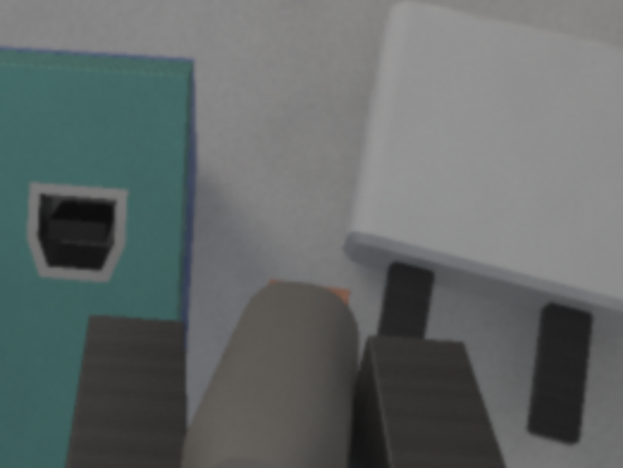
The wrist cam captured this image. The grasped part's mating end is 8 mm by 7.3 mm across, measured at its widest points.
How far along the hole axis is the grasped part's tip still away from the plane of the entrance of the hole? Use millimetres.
Hard to tell from nearly end-on: roughly 0 to 10 mm. A side view would settle it.

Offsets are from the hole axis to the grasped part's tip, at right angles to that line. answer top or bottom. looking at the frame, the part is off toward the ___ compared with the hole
bottom

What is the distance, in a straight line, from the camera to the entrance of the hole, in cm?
15.3 cm

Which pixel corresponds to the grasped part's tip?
[307, 320]

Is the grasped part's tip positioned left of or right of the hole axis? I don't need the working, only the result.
right

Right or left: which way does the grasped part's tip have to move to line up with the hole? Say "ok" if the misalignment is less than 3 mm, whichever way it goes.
left

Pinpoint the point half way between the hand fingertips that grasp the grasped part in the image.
[264, 390]

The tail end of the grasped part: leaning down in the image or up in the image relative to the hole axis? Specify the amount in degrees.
up, 1°

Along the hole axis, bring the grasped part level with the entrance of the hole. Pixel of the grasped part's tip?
[303, 300]

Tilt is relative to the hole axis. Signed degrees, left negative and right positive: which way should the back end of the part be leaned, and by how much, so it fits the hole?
+7°
